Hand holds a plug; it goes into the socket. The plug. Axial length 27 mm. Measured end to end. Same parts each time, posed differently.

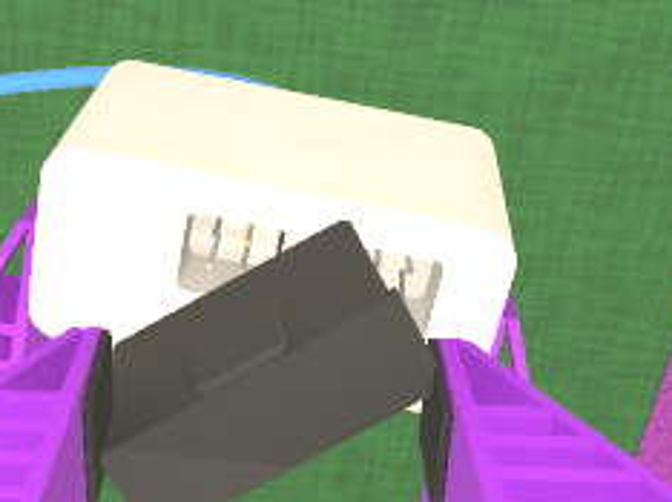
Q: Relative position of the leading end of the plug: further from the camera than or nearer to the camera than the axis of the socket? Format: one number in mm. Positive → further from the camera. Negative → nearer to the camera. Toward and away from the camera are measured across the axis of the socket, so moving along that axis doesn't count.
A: 2.0

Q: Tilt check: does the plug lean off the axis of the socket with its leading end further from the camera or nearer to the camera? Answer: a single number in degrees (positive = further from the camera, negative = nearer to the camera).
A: 8

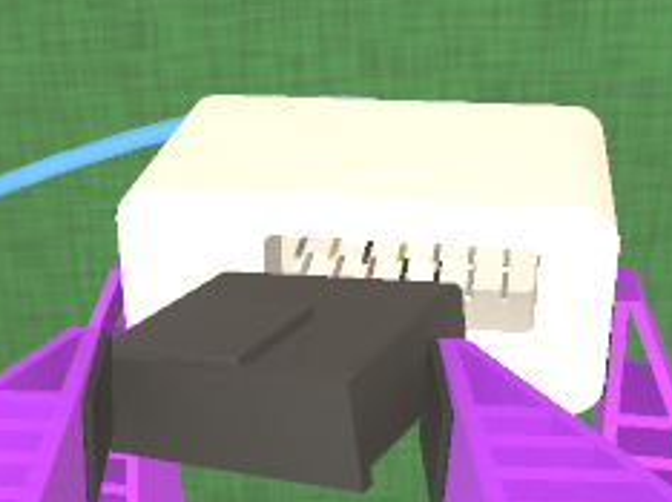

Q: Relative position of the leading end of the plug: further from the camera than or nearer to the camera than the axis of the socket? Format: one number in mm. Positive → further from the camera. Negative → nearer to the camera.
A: 3.2
